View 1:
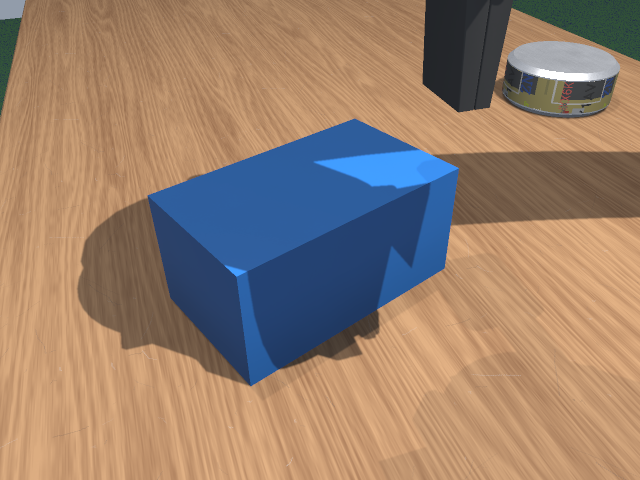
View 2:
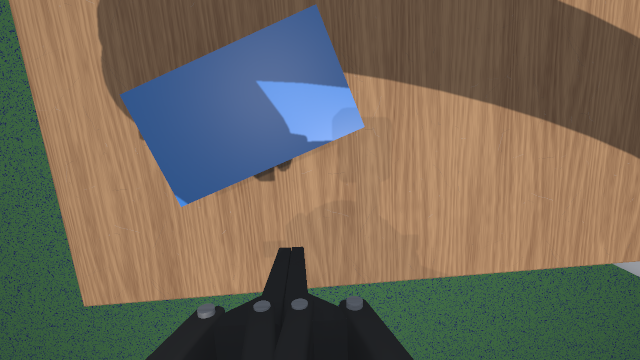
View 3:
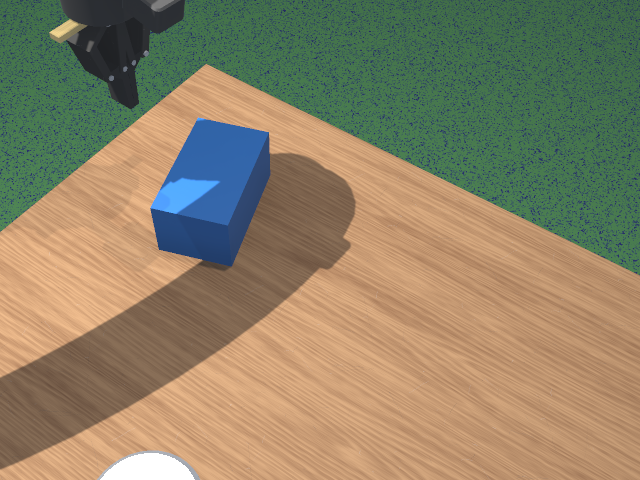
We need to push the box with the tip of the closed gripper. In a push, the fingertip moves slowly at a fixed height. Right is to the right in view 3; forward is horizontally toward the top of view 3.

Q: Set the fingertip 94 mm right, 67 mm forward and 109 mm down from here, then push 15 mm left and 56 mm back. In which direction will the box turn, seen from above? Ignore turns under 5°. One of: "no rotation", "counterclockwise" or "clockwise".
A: no rotation
